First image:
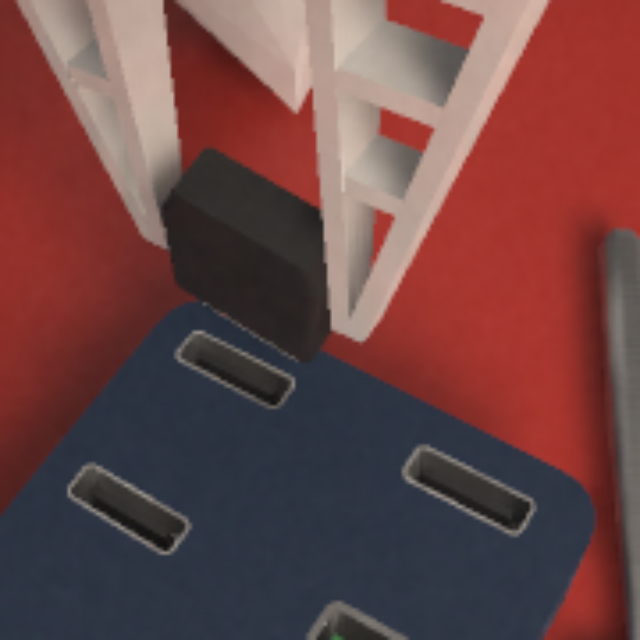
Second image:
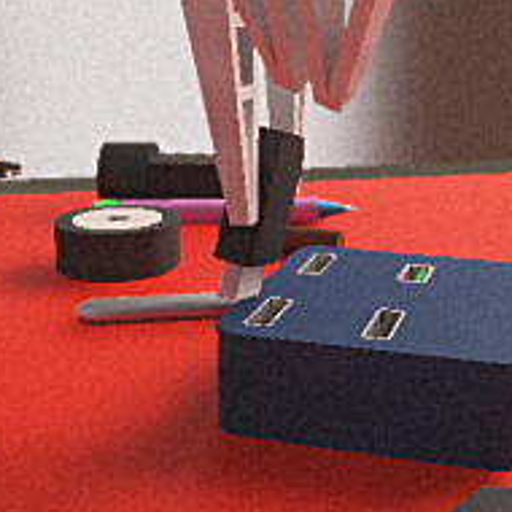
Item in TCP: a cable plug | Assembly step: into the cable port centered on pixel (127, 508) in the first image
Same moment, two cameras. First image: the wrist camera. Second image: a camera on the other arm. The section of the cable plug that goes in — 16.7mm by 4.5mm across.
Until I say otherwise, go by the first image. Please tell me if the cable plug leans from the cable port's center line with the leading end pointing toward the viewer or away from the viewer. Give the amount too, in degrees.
17 degrees away
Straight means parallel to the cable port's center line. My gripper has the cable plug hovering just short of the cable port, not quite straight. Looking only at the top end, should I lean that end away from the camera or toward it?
Away from the camera.
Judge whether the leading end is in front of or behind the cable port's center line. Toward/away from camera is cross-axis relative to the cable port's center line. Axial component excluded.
behind
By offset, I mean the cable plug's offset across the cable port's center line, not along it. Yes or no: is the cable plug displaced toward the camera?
No
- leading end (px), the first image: (257, 319)
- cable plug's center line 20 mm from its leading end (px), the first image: (256, 266)
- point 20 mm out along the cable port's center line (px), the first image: (93, 435)
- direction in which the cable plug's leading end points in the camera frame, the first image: [-0.03, 0.28, 0.96]
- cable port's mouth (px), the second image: (384, 323)
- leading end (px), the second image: (238, 295)
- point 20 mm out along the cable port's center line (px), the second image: (386, 233)
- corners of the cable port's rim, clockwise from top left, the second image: (381, 309), (403, 311), (387, 339), (363, 336)
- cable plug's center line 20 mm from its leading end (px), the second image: (260, 207)
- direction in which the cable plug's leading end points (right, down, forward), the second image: [-0.24, 0.97, 0.03]
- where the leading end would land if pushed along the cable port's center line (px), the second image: (238, 309)
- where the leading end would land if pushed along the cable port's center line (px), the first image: (259, 332)
